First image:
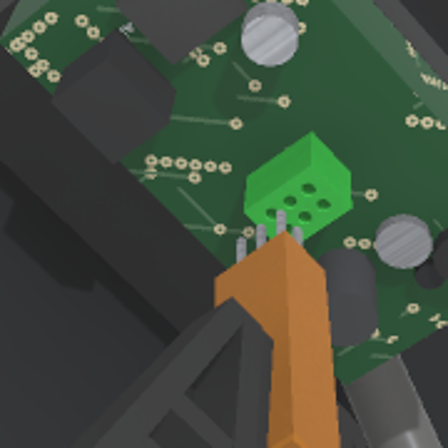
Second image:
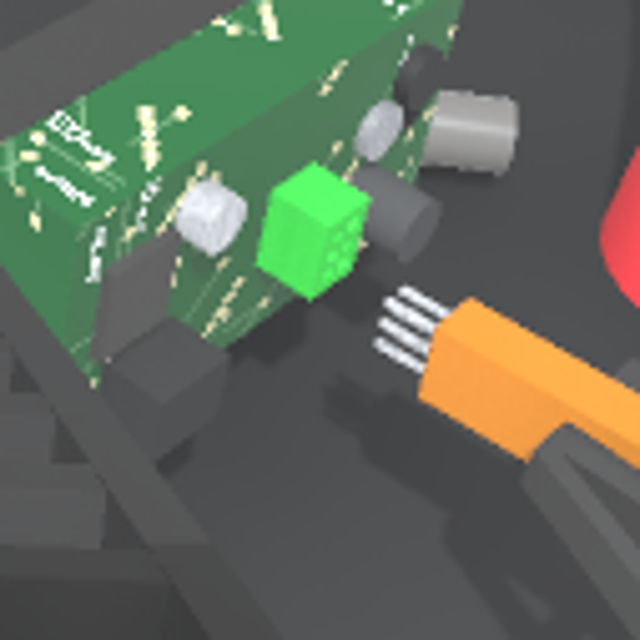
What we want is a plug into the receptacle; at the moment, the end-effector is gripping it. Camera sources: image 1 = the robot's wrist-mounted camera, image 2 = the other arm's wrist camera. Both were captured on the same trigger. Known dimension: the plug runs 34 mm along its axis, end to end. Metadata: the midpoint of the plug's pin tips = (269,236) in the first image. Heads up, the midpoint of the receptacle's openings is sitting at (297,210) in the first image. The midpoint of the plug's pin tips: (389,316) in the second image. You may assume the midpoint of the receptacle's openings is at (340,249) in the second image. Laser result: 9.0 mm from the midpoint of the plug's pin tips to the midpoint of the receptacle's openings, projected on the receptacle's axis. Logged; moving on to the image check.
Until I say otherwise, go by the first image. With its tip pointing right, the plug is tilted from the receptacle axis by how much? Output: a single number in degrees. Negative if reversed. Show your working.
Tip at (269,236)
20 mm back along its center line: (272,368)
If it were straight, that would be at (259,370)
The difference has a component of 12.7 px right
At about 11.49 px/mm, that's 12.7 / 11.49 = 1.1 mm
Its tail end leans asin(1.1 / 20) = 3° that way, so its tip points left
Answer: -3

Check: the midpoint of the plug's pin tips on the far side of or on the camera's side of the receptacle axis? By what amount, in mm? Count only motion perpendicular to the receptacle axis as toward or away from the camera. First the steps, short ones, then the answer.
The first image: tip at (269,236), receptacle at (297,210)
The second image: tip at (389,316), receptacle at (340,249)
Let g be the gap along the axis, d the offset away from the first image's camera, and s the offset to the right in the first image
s ≈ -2.8 mm
In the first image it looks 2.7 mm out along the axis: 0.56 g + 0.83 d + 0.01 s = 2.7
In the second image it looks 7.4 mm out along the axis: 0.93 g + 0.36 d = 7.4
Solving: g = 9.0 mm, d = -2.8 mm
Answer: Camera's side, 2.8 mm

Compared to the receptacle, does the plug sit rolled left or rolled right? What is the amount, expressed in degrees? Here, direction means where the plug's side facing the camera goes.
Right, 1°

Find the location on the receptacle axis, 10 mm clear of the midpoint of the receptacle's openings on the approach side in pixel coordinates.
(295,266)

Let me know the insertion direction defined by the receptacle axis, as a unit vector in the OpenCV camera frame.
[0.06, -0.40, 0.91]

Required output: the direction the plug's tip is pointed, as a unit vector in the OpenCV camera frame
[0.00, -0.39, 0.92]

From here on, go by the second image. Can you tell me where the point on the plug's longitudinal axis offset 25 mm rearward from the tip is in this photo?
(610,444)

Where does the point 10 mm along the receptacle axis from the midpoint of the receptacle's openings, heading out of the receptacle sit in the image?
(421,302)

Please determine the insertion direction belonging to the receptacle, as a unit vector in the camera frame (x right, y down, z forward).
[-0.68, -0.50, 0.54]

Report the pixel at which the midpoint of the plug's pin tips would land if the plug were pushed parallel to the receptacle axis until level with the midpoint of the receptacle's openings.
(316,267)

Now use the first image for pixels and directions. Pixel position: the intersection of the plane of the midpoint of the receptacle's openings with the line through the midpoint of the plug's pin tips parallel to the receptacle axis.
(272,187)
